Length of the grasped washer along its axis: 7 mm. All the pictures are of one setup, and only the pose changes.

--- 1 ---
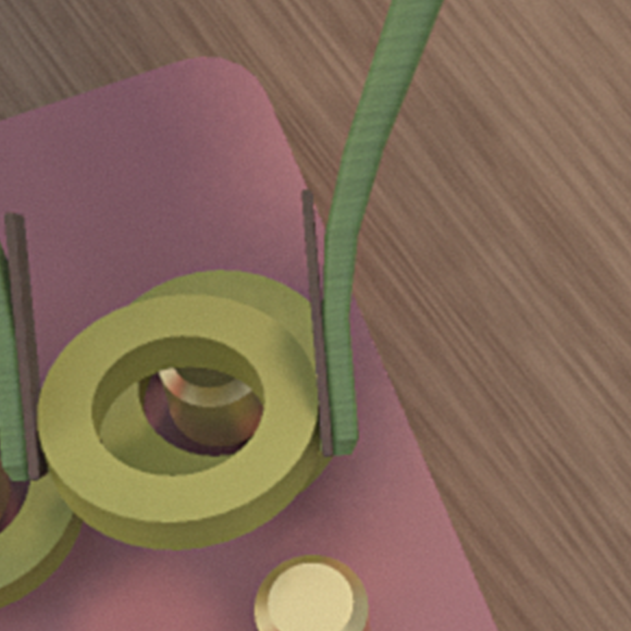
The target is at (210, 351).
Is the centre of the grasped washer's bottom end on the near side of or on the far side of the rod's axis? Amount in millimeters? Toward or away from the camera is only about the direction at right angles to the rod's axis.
14.4 mm to the near side
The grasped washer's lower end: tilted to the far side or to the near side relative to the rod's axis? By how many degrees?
11° to the near side

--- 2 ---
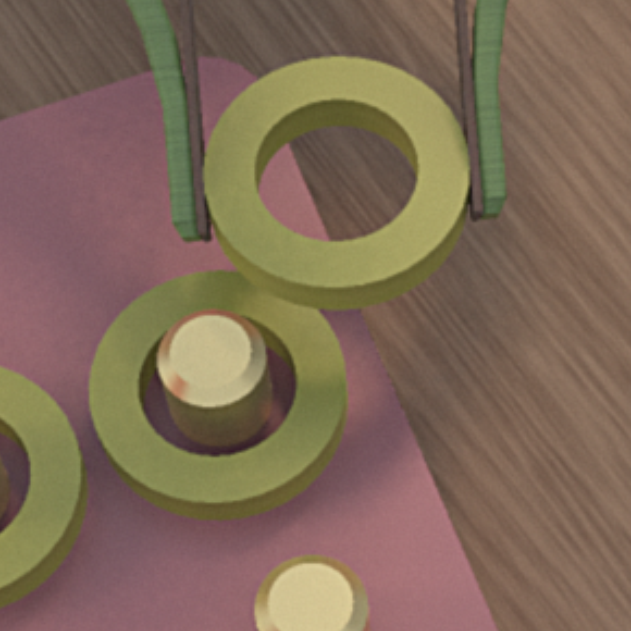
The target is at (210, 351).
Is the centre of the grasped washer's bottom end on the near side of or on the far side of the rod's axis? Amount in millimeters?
20.2 mm to the far side
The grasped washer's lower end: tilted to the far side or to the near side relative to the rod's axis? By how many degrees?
0°

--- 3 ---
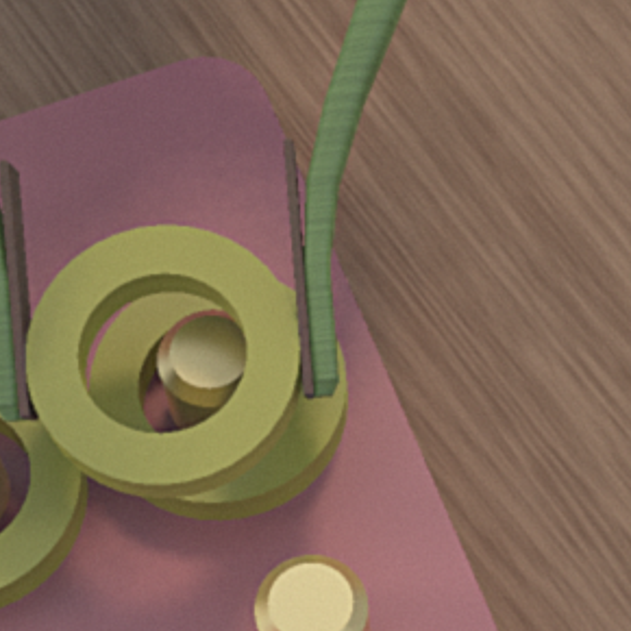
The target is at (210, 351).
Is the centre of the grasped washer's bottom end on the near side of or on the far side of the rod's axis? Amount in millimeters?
2.5 mm to the near side
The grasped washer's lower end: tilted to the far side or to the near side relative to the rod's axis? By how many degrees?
6° to the far side

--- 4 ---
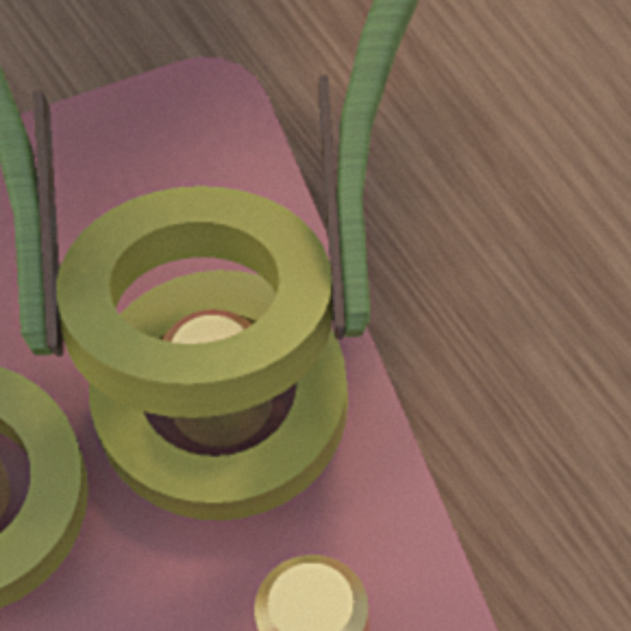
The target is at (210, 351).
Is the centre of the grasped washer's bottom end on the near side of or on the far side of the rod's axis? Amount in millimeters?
2.6 mm to the far side
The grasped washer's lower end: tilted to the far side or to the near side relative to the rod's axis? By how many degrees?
15° to the near side

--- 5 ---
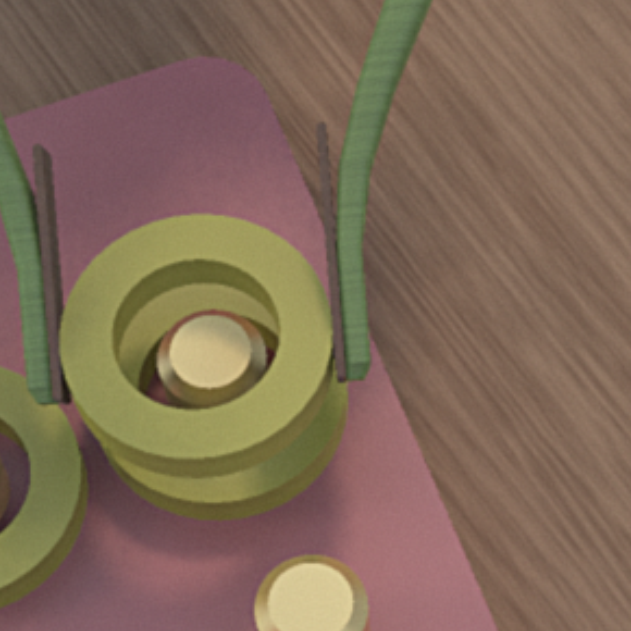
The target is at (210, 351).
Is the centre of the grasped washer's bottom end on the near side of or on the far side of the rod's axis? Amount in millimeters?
1.3 mm to the near side
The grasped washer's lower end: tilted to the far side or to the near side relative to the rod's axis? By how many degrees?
0°

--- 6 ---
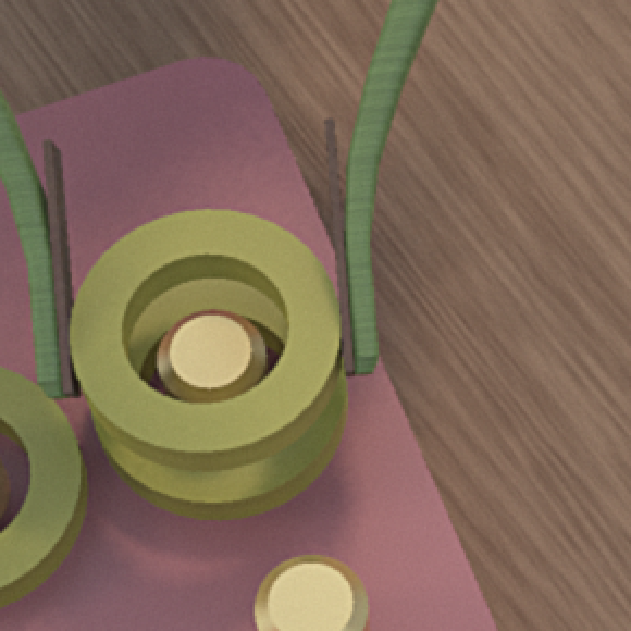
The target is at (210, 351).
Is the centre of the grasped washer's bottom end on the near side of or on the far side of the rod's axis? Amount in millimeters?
0.0 mm
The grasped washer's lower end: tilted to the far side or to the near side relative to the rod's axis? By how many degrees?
0°

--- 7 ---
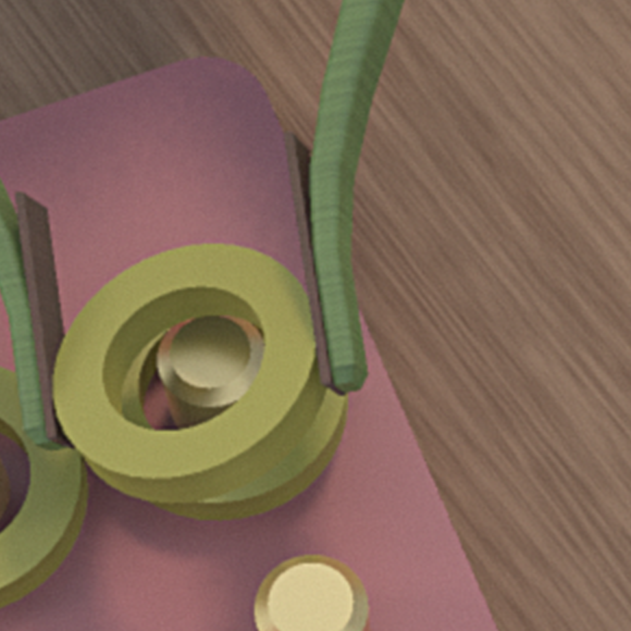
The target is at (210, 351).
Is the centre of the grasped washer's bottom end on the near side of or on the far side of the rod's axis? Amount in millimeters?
7.4 mm to the near side
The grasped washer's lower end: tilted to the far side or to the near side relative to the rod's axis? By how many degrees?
10° to the near side

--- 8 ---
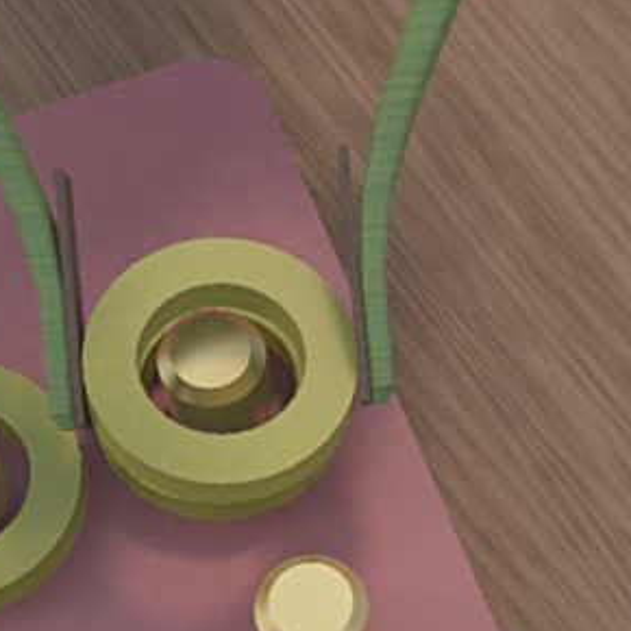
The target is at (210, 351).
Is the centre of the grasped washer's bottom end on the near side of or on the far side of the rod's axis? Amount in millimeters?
5.7 mm to the near side
